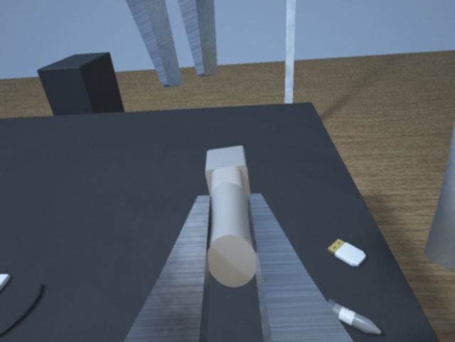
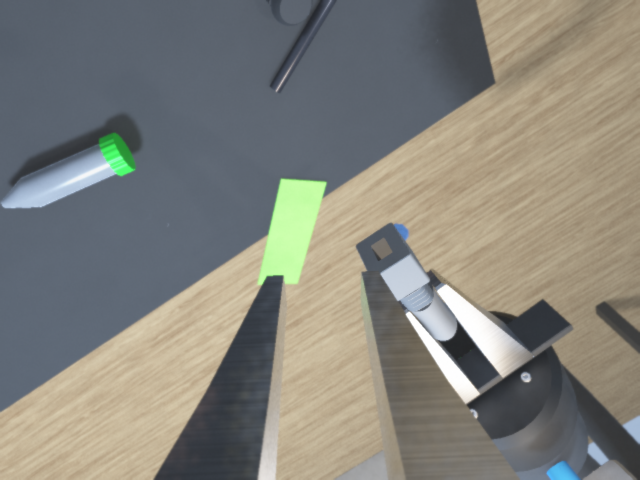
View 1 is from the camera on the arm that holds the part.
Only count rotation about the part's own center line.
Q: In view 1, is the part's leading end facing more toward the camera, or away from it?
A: away

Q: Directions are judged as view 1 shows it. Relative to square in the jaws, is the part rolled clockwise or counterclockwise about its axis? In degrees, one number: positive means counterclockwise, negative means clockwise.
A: +6

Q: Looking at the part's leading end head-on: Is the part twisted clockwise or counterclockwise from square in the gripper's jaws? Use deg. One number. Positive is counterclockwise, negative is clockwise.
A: -6

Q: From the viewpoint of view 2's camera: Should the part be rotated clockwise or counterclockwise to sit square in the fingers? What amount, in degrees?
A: 6° counterclockwise
